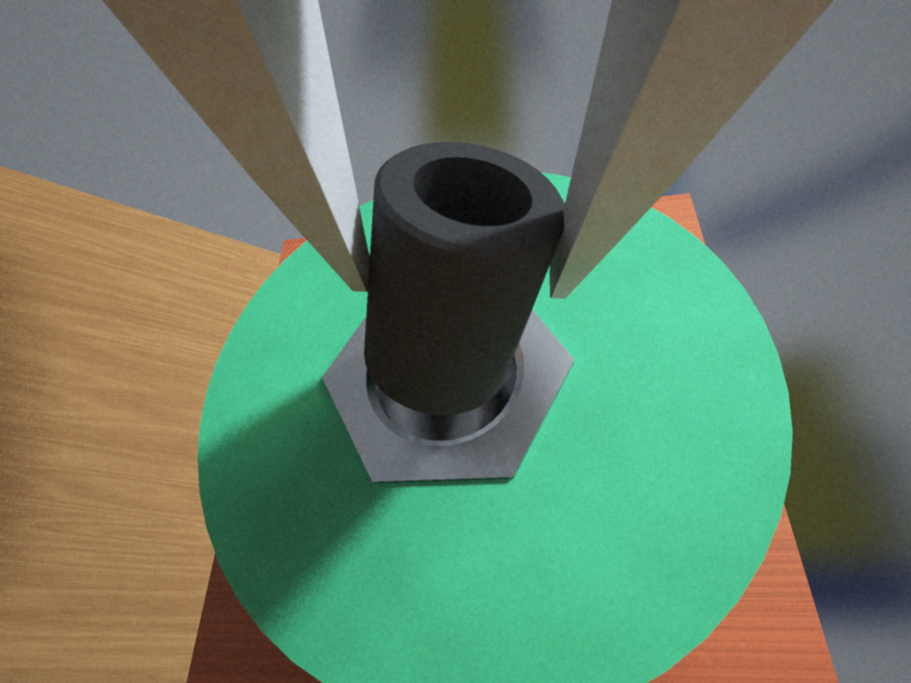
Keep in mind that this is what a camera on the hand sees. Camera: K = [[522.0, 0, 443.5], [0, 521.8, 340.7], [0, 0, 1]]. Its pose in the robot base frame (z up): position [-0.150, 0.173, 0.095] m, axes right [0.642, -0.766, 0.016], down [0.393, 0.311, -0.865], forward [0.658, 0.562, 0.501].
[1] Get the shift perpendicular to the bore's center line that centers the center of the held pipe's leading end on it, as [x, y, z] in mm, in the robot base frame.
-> [0.1, -0.2, 0.1]
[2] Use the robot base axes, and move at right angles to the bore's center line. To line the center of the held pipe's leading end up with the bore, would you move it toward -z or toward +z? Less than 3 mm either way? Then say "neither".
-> neither
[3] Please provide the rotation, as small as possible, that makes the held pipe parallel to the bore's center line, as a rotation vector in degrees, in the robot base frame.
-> [6, -10, -19]
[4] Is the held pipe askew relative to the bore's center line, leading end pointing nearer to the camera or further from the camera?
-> nearer
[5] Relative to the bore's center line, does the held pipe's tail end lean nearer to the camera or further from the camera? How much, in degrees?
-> 5 degrees further
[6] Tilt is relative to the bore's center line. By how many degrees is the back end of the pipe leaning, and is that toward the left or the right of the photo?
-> 22°, toward the right.
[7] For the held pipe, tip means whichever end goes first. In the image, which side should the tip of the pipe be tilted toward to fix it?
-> Right
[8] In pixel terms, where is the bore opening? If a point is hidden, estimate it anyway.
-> x=443, y=368
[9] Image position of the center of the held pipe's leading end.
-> x=436, y=354
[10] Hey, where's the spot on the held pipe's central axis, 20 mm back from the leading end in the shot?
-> x=449, y=296
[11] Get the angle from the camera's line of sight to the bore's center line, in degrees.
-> 29
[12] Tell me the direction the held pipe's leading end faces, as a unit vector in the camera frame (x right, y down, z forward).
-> [-0.15, 0.66, 0.74]
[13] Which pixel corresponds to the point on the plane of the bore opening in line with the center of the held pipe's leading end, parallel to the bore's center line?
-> x=442, y=369
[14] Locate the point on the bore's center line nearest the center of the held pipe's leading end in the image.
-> x=437, y=354
